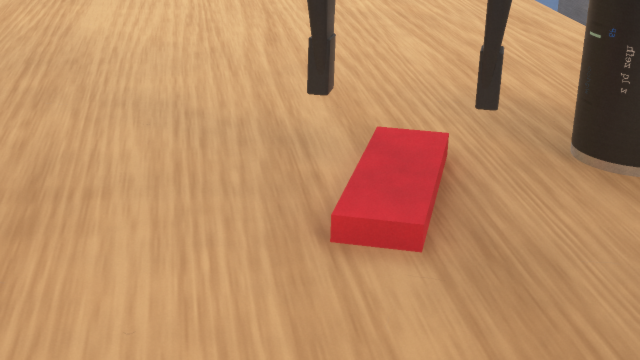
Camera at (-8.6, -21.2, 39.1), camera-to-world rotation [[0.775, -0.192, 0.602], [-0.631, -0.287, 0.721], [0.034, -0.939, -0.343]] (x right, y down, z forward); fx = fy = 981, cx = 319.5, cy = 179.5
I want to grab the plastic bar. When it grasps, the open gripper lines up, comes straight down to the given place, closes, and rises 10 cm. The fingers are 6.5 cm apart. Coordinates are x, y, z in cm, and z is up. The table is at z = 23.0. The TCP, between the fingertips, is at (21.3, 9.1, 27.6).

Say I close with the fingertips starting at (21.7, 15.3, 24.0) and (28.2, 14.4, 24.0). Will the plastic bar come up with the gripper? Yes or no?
No
